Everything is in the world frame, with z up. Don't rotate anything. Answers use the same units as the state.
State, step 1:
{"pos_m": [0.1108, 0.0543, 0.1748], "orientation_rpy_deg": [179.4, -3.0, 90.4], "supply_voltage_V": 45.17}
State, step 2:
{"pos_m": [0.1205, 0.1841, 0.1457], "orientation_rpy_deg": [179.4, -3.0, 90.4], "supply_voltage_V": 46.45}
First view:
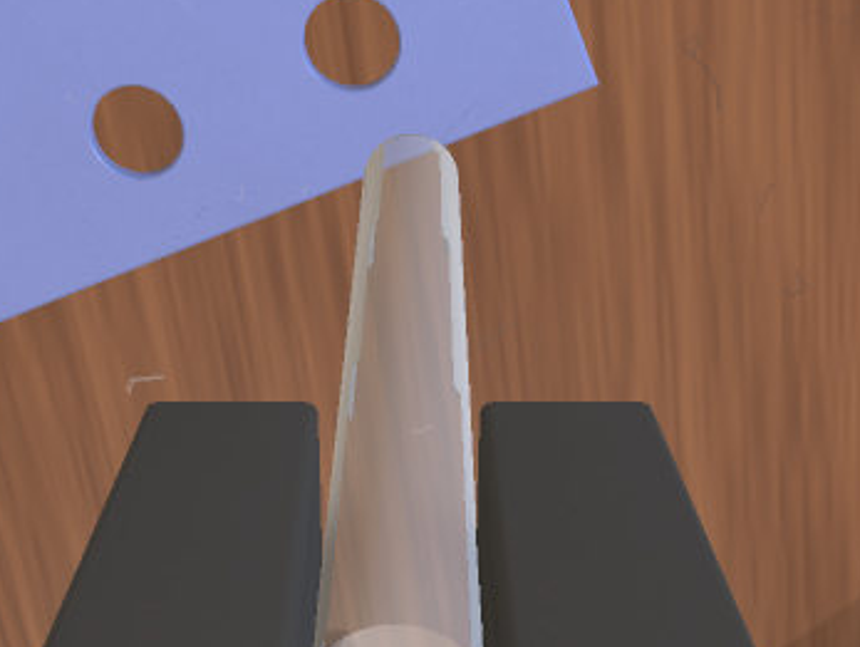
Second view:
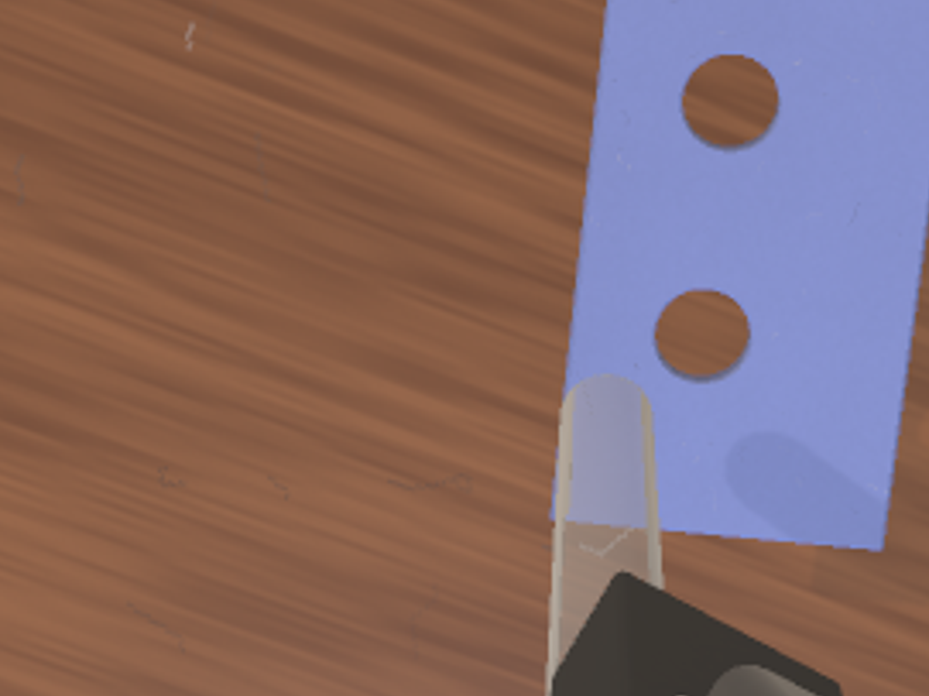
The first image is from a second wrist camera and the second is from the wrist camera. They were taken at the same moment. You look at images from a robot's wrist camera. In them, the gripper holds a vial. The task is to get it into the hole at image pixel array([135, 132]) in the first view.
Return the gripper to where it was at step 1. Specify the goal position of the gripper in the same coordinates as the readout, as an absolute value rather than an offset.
[0.1108, 0.0543, 0.1748]
